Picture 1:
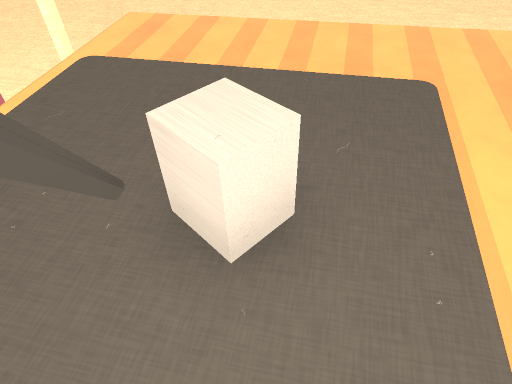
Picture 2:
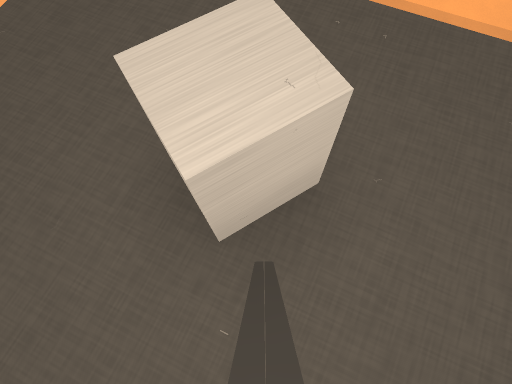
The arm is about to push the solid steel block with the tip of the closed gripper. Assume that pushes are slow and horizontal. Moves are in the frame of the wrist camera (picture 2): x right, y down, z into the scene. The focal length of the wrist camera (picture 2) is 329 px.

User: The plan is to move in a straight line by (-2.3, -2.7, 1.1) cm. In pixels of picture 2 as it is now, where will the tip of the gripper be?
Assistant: (194, 180)

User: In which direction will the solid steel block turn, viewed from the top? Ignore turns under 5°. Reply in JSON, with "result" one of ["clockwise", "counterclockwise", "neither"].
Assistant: {"result": "clockwise"}
